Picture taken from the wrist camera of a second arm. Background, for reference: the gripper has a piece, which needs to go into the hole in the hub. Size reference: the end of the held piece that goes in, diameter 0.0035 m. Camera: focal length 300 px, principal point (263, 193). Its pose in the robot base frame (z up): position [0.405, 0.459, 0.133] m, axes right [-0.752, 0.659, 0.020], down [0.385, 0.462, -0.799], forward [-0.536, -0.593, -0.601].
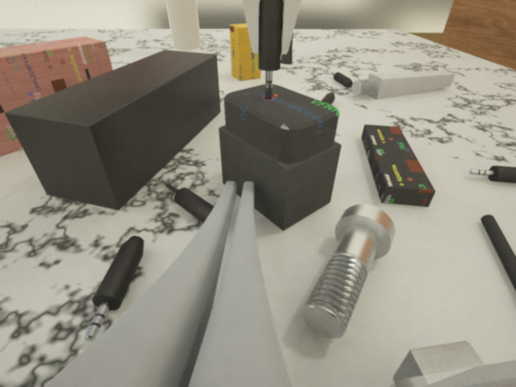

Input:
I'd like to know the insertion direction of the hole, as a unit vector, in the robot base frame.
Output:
[0.00, 0.00, -1.00]
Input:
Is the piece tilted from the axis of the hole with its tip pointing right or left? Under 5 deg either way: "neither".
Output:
neither
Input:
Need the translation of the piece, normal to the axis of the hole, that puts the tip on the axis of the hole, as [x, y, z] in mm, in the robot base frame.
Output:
[0.0, 0.0, 0.0]
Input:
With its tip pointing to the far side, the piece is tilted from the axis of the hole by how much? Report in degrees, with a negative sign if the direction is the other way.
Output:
0
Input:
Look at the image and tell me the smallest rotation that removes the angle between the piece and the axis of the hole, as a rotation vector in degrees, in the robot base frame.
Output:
[0, 0, 0]
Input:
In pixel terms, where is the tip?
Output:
(268, 97)
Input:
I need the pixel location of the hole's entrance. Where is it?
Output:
(268, 98)
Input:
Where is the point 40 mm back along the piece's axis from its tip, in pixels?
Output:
(271, 2)
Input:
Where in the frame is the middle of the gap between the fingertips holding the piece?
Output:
(269, 52)
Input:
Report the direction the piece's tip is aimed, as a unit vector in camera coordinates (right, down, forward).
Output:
[-0.02, 0.80, 0.60]
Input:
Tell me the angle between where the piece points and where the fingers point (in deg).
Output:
0 deg
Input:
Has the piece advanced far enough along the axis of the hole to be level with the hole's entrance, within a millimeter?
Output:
yes
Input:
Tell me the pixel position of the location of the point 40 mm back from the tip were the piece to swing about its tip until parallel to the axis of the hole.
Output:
(271, 2)
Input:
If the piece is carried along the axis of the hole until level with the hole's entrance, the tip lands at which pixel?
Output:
(268, 98)
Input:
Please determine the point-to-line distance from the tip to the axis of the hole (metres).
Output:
0.000 m
